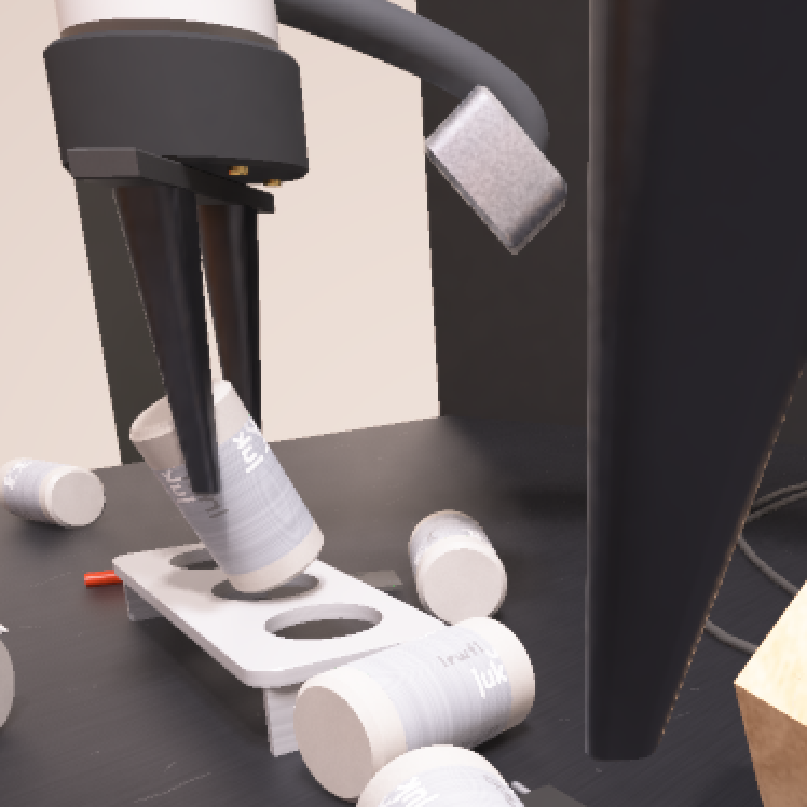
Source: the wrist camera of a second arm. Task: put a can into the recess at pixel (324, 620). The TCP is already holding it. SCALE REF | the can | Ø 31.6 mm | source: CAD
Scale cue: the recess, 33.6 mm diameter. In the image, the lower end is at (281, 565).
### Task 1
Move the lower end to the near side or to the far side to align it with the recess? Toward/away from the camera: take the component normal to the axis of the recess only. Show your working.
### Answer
Lower end at (281, 565), recess at (324, 620)
Gap along the axis ≈ 9.2 mm
Pushed straight in, it lands at (284, 593)
Its miss has a component of 30.6 px to the far side
Scale that way ≈ 0.95 px/mm
Offset = 30.6 / 0.95 = 32.2 mm
Final answer: Near side
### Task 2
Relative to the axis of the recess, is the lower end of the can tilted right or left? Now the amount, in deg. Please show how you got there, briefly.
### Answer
Lower end at (281, 565)
30 mm back along its center line: (228, 484)
If it were straight, that would be at (270, 468)
The difference has a component of 42.5 px left
At about 3.5 px/mm, that's 42.5 / 3.5 = 12.1 mm
Its rear end leans asin(12.1 / 30) = 24° that way, so its lower end points right
Final answer: 24° right
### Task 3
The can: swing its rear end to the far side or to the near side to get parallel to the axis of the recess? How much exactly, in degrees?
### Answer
11° to the far side
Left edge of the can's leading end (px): (241, 584)
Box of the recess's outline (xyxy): [263, 603, 382, 639]
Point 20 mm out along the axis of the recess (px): (317, 553)
